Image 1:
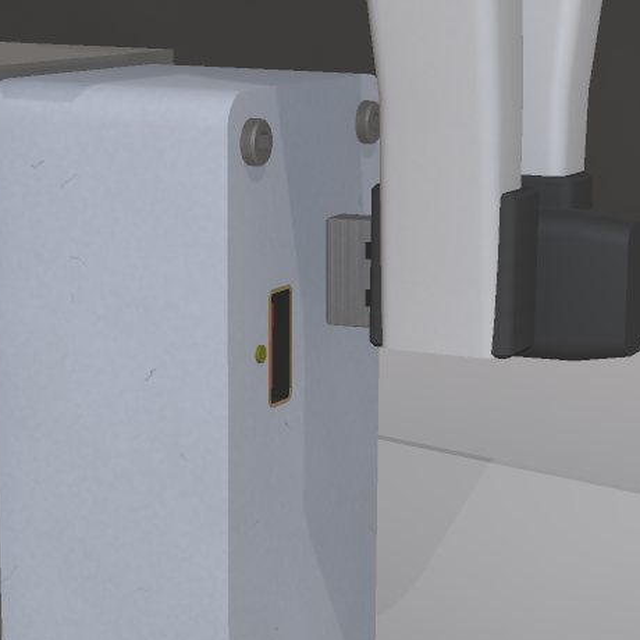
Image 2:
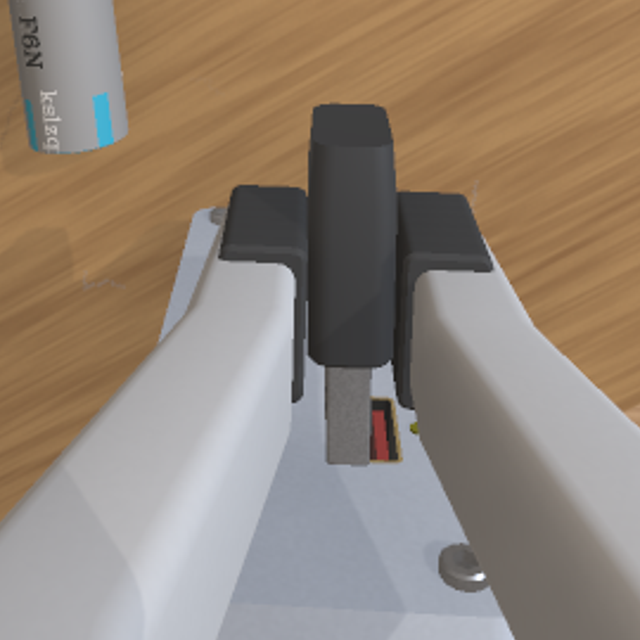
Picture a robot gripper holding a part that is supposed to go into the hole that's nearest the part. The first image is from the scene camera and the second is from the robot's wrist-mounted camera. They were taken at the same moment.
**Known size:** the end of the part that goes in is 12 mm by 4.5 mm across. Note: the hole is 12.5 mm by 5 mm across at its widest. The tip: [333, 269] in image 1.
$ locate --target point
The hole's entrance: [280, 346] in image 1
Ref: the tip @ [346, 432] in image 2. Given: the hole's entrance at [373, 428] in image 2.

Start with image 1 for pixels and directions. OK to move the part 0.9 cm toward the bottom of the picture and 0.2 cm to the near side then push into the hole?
Yes. It's already straight, so go ahead.
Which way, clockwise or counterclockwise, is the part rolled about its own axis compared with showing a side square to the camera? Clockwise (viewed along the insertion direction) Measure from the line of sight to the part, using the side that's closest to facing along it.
counterclockwise
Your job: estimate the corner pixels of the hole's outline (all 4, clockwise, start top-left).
[270, 294], [290, 288], [289, 396], [270, 404]
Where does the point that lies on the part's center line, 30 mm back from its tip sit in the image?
[589, 285]
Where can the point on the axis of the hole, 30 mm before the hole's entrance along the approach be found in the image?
[532, 370]
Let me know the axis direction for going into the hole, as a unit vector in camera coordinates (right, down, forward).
[-0.93, -0.11, 0.36]
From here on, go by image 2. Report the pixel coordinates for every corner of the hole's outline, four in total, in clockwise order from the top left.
[349, 397], [390, 399], [398, 461], [354, 459]
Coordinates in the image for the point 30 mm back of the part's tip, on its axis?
[350, 172]
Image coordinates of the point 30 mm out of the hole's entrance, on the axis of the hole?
[382, 186]
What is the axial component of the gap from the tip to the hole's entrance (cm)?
0.5 cm
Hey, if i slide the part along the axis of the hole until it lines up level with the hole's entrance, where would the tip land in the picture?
[344, 472]
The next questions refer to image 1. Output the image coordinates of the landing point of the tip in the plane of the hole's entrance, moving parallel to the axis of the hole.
[294, 265]
